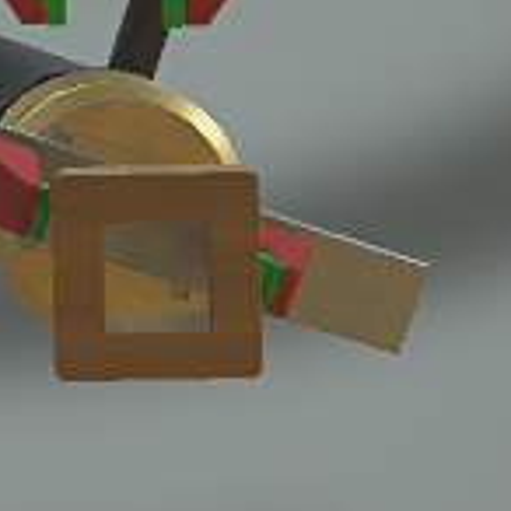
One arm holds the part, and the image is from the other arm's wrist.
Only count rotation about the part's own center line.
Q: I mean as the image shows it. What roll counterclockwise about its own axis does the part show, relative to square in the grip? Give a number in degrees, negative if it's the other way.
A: 20
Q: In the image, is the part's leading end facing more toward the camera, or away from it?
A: toward
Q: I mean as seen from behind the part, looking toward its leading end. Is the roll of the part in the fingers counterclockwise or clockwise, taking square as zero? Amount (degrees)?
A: clockwise, 20°
